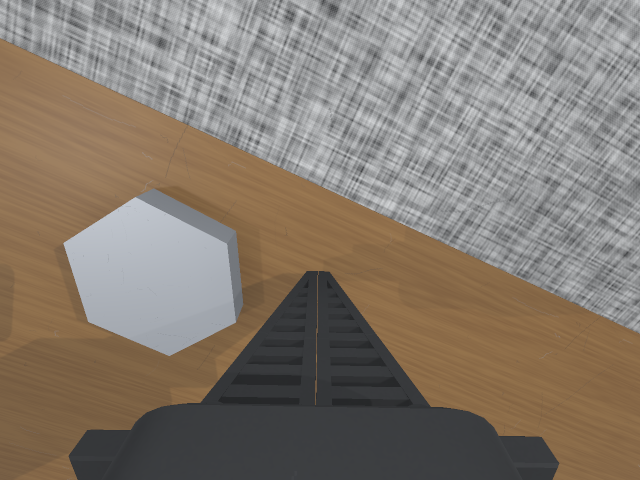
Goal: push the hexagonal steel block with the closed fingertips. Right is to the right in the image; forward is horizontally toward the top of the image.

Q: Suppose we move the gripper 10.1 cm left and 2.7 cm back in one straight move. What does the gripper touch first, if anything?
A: The hexagonal steel block
